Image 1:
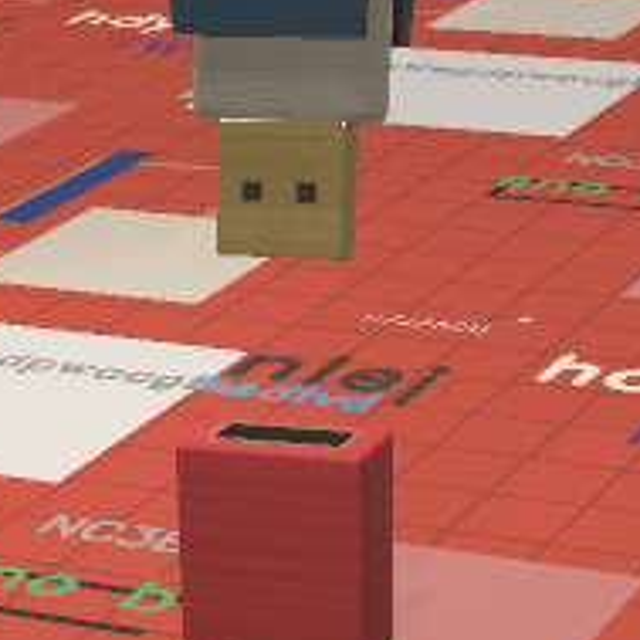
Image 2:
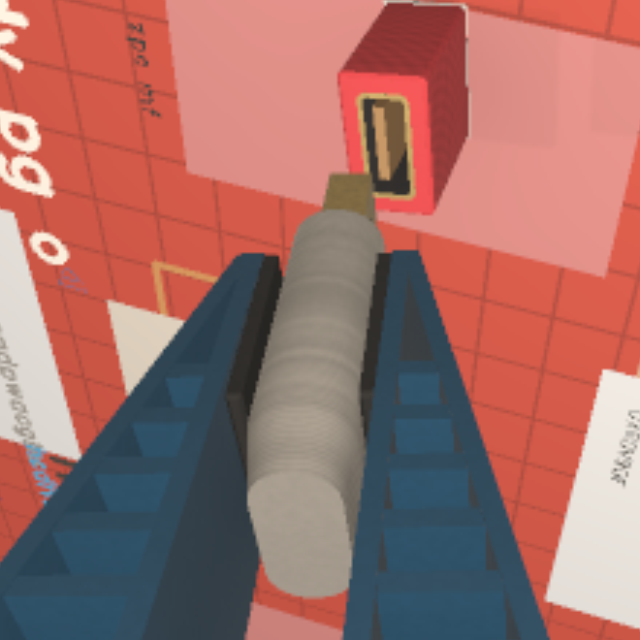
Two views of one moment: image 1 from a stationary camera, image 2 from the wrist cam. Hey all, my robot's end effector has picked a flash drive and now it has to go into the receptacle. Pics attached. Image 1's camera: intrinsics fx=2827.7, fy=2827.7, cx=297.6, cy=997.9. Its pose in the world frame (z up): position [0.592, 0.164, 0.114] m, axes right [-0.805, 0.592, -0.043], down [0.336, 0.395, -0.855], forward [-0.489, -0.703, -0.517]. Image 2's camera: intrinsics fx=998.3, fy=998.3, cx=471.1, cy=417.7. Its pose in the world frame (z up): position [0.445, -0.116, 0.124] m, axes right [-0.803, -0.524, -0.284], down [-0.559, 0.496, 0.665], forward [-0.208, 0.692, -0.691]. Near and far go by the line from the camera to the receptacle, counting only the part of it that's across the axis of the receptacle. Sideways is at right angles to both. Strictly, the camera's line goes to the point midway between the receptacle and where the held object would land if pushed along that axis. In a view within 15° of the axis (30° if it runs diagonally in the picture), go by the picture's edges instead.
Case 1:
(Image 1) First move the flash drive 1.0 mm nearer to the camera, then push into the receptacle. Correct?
Not yet. Swing the flash drive's back end 3.1° to the left and 11.3° nearer to the camera, pivoting on its tip. Then make that move, and guide it straight in.
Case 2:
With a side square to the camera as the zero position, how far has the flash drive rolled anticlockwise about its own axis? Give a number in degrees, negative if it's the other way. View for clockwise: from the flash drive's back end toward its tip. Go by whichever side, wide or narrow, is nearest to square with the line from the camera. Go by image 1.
-19.3
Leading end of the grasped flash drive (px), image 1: (285, 257)
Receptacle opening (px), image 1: (284, 435)
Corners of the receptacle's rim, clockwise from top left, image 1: (212, 437), (231, 423), (356, 433), (339, 447)
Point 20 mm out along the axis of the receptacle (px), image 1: (280, 218)
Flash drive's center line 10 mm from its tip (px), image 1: (289, 143)
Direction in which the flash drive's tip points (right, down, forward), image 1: [-0.04, 0.96, 0.27]
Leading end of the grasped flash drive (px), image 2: (356, 221)
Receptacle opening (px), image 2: (387, 148)
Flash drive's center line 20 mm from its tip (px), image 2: (337, 334)
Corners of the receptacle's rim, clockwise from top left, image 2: (361, 97), (403, 100), (410, 195), (371, 192)
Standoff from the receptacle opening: 16.3 mm
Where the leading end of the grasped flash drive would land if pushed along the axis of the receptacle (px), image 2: (395, 148)
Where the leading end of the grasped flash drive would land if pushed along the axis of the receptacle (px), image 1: (288, 432)
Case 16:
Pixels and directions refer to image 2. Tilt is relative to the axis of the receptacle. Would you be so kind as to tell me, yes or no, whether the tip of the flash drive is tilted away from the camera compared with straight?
Yes
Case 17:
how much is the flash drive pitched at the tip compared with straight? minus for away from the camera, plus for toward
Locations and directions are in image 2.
-6.6°
